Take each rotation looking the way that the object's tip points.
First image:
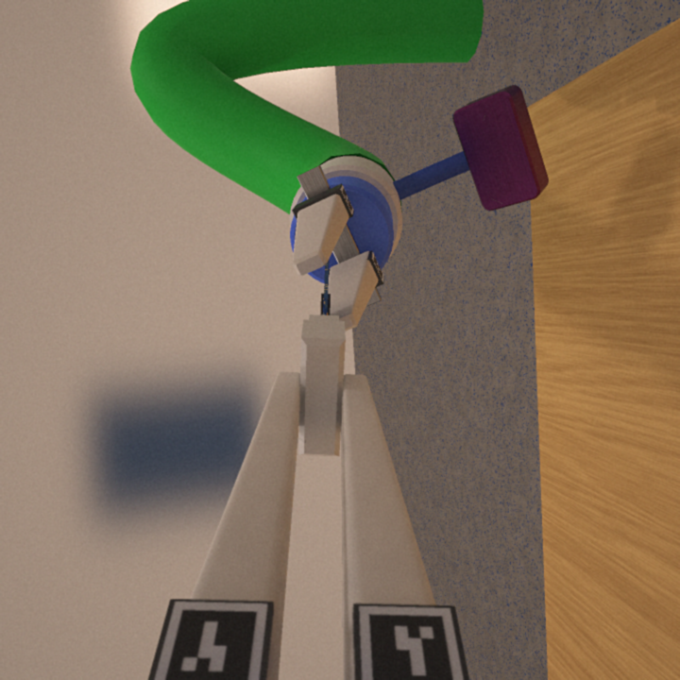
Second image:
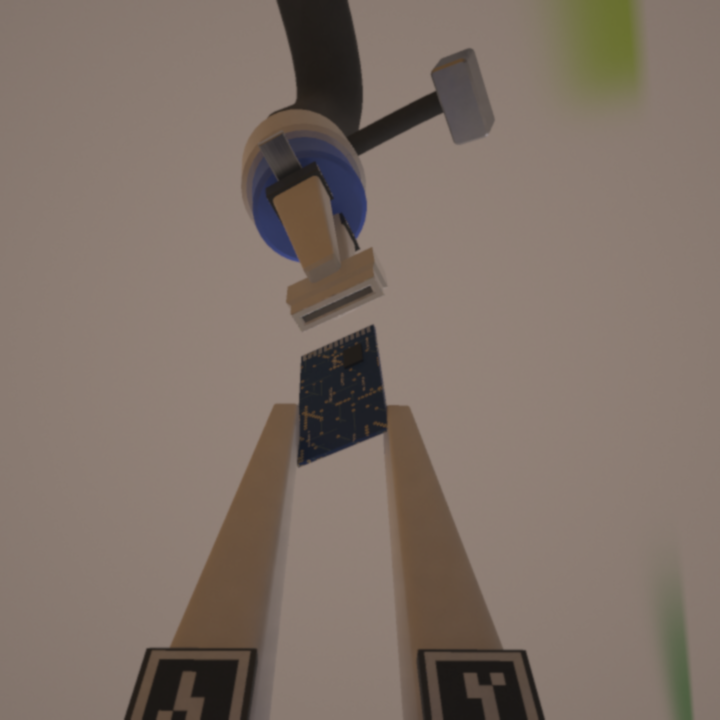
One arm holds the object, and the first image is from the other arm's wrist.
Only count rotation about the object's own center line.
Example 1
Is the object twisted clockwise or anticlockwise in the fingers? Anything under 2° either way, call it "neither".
Anticlockwise
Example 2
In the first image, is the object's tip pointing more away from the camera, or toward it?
Toward
